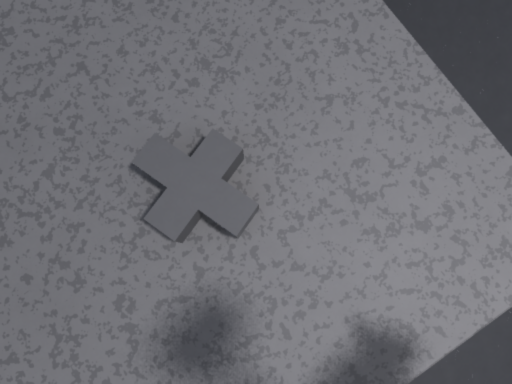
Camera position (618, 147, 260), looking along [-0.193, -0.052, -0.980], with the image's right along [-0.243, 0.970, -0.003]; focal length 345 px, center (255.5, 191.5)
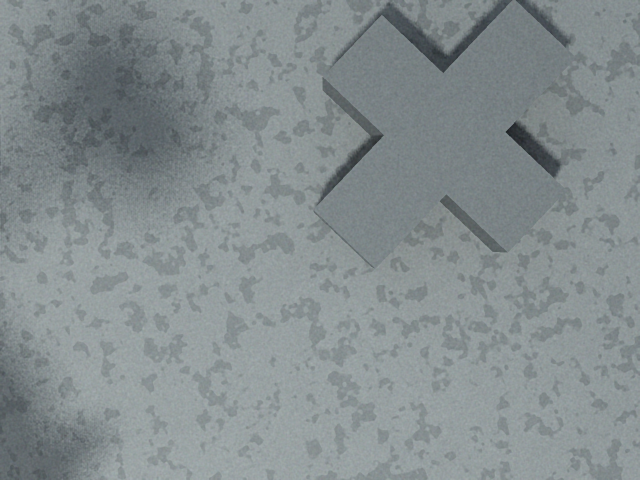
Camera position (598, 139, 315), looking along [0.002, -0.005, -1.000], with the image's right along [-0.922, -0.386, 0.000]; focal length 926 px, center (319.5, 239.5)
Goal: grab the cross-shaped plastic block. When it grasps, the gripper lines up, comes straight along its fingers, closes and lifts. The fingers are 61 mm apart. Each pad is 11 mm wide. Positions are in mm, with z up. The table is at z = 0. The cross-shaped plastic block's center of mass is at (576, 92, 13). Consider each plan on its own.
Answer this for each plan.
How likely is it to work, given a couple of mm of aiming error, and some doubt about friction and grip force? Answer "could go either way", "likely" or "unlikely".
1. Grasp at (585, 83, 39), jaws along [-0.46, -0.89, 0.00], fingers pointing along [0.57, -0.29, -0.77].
unlikely
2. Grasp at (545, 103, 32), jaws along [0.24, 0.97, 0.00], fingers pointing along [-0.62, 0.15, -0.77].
unlikely
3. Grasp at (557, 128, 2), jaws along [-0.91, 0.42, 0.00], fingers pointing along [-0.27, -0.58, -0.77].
unlikely
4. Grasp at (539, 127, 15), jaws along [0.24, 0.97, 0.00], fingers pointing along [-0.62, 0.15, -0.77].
unlikely
